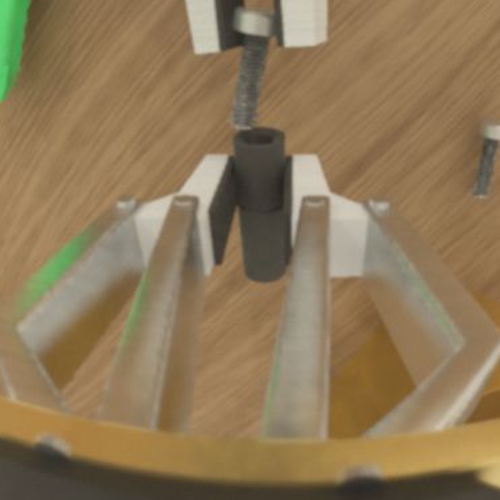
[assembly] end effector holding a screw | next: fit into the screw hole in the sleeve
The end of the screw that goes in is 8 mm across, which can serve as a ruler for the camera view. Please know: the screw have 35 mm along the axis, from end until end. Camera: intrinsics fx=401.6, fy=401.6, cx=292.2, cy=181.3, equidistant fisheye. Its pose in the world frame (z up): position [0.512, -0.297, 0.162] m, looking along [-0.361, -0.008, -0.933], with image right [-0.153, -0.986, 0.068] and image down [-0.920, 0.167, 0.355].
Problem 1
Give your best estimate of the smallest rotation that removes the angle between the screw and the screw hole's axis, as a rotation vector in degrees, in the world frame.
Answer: [-2, 0, 11]

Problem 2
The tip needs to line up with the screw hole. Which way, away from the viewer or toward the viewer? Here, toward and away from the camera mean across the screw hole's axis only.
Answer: toward

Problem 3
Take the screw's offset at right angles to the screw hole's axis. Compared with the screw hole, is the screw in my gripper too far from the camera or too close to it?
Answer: It's too far from the camera.

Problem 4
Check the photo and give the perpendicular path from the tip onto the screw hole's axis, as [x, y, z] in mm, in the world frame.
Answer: [-1.1, -4.8, 2.8]

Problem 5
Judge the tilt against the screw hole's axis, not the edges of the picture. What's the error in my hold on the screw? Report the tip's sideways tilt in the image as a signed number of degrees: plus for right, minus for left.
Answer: -11°

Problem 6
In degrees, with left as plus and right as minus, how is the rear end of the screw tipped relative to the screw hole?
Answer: -11°

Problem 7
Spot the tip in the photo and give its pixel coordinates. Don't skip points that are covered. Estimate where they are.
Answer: x=242, y=124

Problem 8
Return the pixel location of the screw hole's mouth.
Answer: x=259, y=136

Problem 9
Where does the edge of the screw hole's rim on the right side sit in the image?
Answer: x=274, y=135

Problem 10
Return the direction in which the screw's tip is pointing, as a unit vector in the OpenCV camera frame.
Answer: [-0.20, 0.86, 0.47]

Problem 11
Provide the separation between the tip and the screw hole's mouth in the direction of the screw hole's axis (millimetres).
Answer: 2.9

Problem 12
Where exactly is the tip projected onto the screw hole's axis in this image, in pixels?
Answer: x=258, y=127

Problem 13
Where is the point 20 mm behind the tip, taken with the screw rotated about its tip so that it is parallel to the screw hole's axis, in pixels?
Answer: x=239, y=60

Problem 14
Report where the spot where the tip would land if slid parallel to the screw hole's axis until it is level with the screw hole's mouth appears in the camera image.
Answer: x=243, y=133
